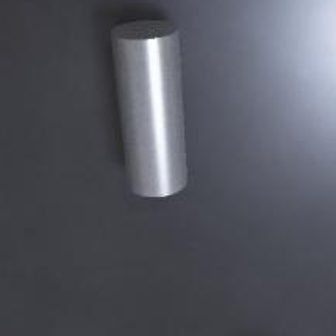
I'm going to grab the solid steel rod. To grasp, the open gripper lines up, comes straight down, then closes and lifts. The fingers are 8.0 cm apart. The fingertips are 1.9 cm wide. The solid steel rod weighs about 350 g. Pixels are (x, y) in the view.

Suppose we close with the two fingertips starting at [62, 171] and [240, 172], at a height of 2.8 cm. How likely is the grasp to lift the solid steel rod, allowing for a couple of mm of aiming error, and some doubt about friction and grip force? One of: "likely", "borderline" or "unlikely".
unlikely
